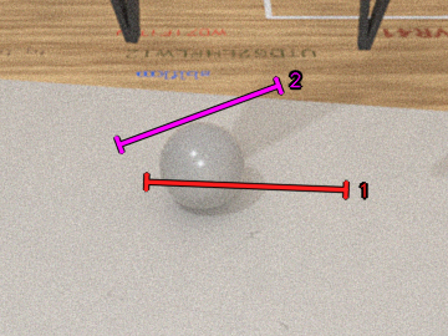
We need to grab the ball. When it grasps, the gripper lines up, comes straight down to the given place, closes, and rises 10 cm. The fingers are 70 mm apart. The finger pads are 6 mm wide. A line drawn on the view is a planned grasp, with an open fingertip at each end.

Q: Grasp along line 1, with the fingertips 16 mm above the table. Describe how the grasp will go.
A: A finger catches its edge, and pushes it aside.
